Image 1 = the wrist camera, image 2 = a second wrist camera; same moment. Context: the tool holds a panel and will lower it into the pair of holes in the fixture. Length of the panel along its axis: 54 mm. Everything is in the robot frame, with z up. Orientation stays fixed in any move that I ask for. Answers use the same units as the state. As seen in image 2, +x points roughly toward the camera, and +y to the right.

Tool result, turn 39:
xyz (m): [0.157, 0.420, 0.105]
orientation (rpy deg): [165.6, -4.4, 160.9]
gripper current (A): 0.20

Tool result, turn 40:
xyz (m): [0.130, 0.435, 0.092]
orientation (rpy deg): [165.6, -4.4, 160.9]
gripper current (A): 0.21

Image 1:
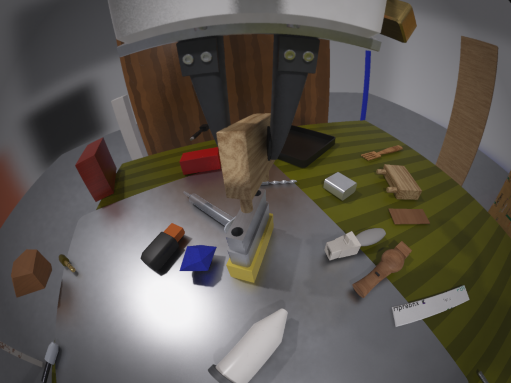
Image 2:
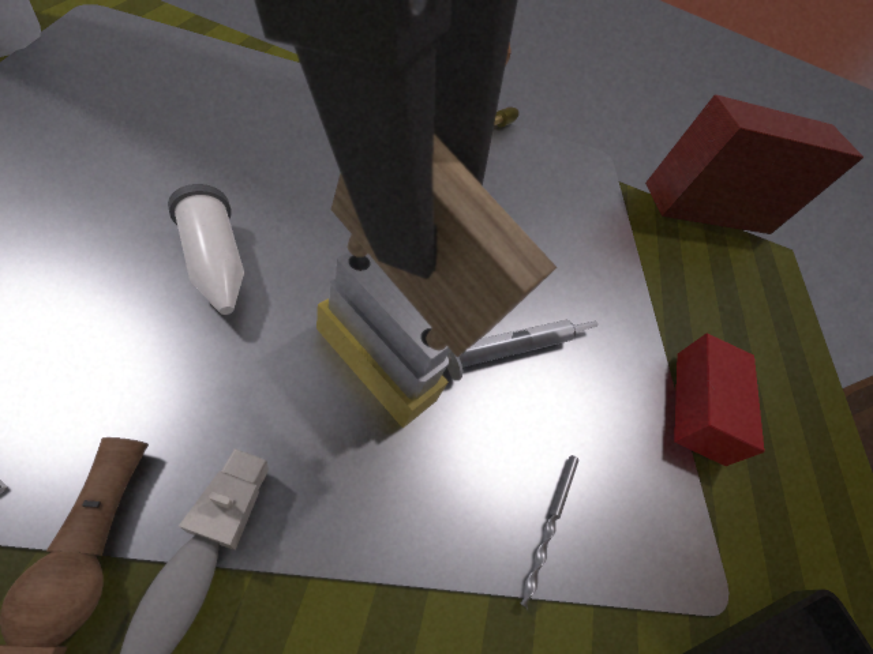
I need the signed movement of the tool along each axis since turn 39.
[-0.027, 0.015, -0.013]

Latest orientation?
[165.6, -4.4, 160.9]

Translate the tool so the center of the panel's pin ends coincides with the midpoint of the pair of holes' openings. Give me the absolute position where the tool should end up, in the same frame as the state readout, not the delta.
[0.121, 0.435, 0.078]
